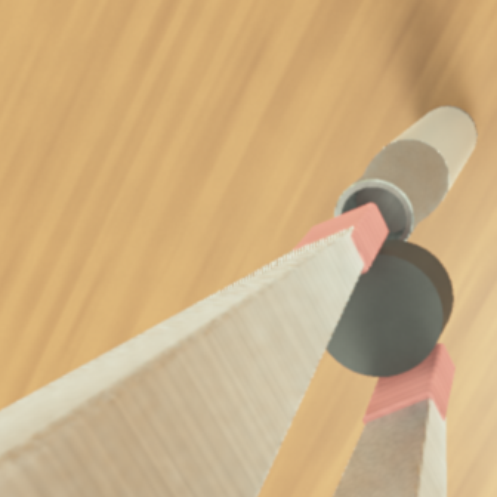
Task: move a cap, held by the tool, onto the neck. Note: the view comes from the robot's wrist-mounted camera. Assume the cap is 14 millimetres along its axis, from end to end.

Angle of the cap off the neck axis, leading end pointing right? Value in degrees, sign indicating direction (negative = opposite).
1

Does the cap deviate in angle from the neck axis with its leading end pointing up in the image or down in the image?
Down

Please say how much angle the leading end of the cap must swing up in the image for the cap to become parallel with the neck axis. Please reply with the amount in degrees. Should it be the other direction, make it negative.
4

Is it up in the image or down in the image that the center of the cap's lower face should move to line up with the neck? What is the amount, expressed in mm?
Up, 12.6 mm

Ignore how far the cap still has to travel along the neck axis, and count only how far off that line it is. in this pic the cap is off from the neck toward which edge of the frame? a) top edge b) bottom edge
b

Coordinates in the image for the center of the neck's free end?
(373, 218)

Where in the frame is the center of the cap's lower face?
(395, 296)

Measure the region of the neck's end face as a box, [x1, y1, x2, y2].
[334, 179, 413, 256]

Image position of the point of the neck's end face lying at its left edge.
(333, 218)

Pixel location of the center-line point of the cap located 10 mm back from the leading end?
(384, 310)

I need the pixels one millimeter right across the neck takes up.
5.4

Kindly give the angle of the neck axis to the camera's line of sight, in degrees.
17°

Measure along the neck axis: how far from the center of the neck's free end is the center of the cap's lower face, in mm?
9.5 mm

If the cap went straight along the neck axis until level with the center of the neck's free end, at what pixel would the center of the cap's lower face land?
(404, 281)
